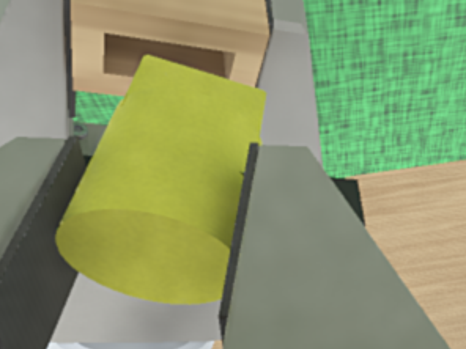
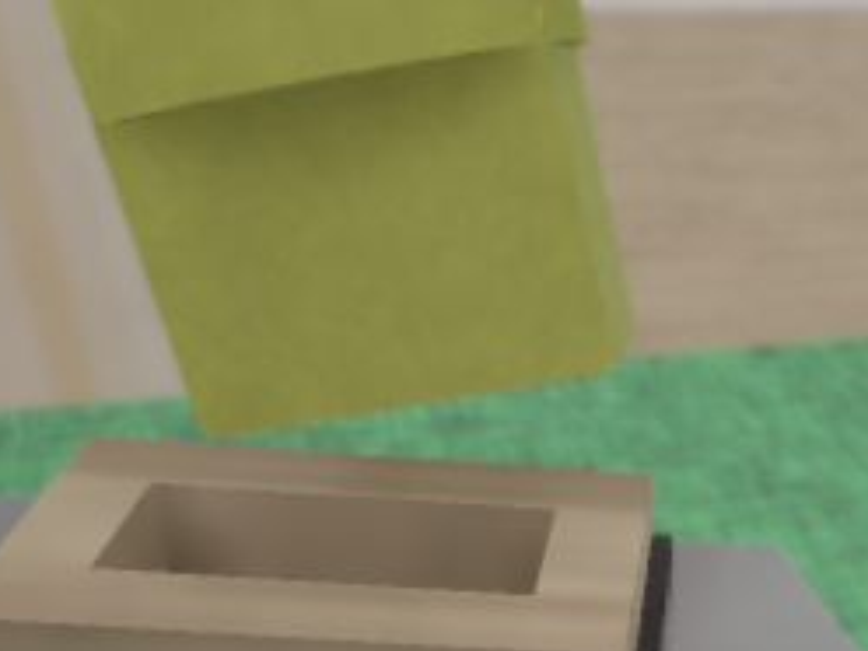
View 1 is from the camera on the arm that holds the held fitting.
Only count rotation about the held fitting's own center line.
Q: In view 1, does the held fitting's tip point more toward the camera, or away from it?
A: Away
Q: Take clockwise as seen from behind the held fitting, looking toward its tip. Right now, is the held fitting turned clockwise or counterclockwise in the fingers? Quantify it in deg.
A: 16.5° clockwise
